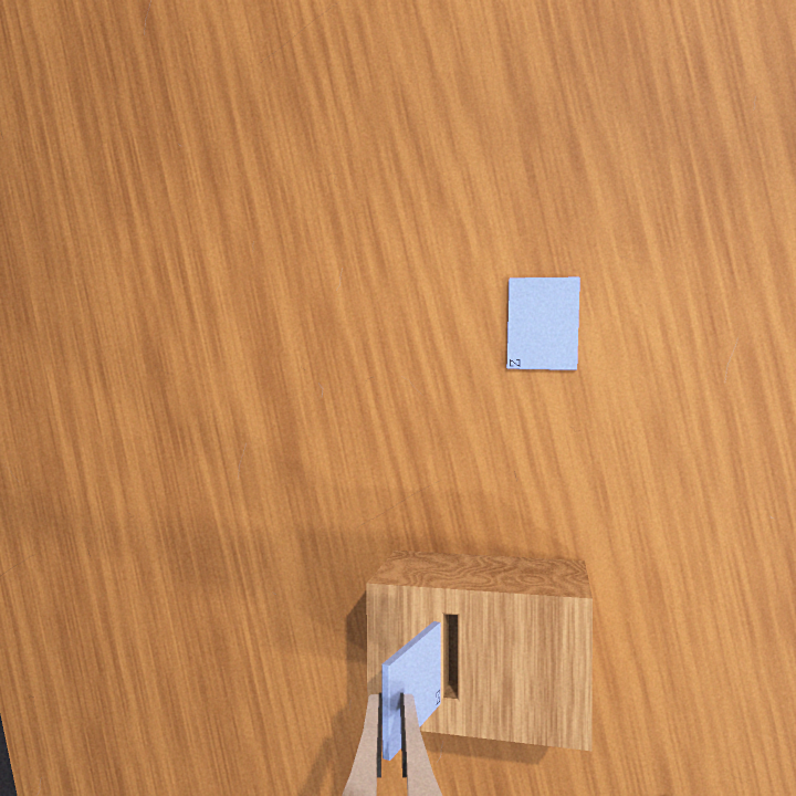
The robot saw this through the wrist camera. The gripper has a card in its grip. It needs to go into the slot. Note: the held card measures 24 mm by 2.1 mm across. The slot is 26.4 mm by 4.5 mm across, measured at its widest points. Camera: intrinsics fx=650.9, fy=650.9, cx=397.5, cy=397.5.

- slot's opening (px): x=450, y=657
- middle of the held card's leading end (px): x=437, y=662
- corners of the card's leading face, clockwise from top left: x=434, y=620, x=440, y=622, x=440, y=703, x=434, y=701
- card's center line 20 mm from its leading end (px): x=407, y=691
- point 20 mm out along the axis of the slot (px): x=439, y=687
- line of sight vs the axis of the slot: 25.1°
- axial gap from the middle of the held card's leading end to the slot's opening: 11.4 mm
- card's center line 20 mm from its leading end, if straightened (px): x=425, y=695
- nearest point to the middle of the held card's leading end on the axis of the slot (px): x=444, y=673
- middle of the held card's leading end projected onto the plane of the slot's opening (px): x=443, y=646

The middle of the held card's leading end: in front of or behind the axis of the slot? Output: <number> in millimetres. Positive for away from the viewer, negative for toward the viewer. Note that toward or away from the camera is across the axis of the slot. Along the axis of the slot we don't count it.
-2.4

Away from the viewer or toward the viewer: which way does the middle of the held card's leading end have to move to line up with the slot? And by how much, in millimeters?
2.4 mm away

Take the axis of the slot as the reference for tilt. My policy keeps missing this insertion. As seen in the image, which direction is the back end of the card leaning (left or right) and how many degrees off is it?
Left, 13.6 degrees

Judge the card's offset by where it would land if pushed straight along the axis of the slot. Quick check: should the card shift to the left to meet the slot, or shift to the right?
It should shift to the right.

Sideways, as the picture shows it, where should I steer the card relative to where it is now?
Further right
